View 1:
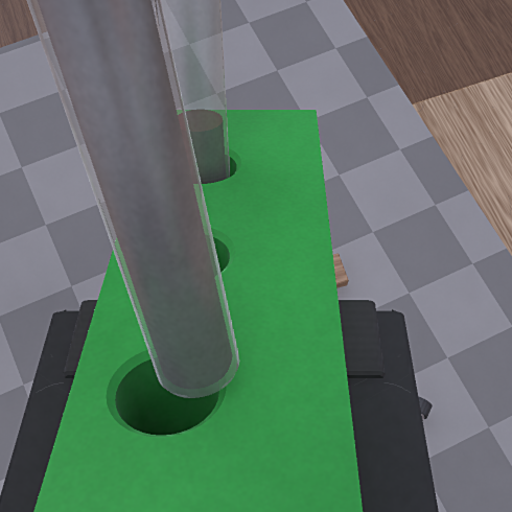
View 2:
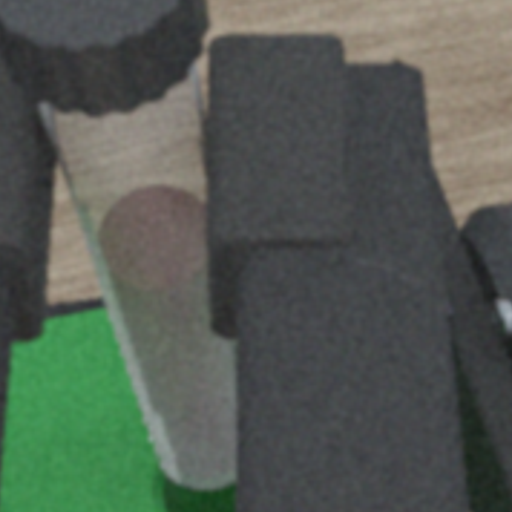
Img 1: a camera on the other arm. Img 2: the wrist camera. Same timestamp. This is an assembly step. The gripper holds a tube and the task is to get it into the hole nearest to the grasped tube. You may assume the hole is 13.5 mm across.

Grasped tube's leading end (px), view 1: x=199, y=371
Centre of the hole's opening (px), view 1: x=166, y=388
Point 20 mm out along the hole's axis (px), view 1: x=143, y=266
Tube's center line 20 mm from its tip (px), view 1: x=161, y=236
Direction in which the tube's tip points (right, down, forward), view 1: [0.13, 0.76, 0.64]
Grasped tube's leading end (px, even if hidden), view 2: x=207, y=440
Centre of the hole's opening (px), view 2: x=230, y=485
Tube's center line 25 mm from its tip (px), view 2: x=182, y=338
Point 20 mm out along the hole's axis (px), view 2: x=226, y=380
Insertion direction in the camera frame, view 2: [-0.01, 0.64, 0.77]
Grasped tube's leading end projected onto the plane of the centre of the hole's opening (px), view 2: x=208, y=450
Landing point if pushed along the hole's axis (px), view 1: x=201, y=380
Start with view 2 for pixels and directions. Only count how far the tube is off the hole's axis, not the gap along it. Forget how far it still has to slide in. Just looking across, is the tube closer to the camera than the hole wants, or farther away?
farther away
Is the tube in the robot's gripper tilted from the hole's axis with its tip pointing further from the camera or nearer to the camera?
Further
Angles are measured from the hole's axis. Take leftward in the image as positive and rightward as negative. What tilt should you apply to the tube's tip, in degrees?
3.9°
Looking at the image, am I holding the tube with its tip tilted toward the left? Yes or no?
No
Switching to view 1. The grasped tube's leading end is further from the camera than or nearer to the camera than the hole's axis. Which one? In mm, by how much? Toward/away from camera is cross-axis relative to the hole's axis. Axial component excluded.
0 mm
